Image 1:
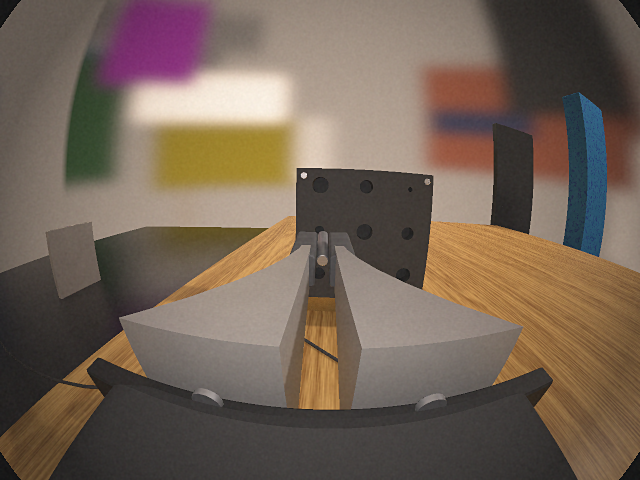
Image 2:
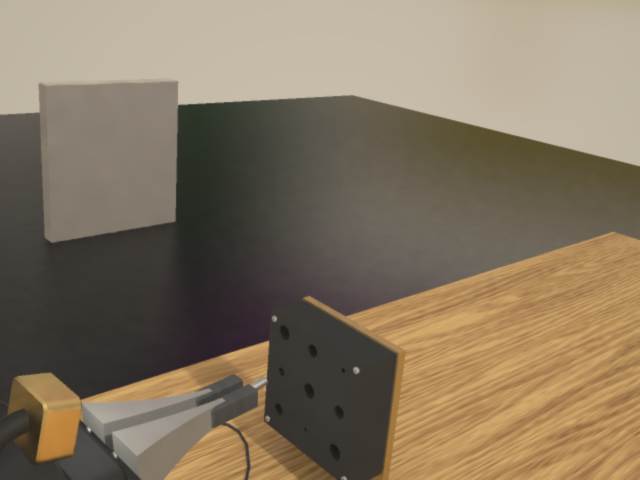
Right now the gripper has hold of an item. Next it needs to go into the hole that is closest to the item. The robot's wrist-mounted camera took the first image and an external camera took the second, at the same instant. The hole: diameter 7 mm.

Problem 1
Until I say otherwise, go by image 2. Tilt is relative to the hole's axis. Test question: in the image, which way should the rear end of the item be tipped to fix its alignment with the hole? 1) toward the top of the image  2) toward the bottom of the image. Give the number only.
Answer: 1
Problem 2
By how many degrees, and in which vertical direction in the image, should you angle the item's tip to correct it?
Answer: 11° down
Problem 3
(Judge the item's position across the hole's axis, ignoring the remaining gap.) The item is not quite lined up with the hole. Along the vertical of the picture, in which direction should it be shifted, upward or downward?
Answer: Upward
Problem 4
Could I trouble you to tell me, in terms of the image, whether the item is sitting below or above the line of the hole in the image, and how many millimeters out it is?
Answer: Below, 2 mm
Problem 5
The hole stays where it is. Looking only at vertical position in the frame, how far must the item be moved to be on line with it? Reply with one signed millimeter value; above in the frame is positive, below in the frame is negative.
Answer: +2 mm
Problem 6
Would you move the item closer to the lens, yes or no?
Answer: No
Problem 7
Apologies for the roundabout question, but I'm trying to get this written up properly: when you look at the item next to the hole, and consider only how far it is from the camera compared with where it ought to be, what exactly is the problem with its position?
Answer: It's too close to the camera
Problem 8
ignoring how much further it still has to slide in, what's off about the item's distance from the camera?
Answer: it's too close
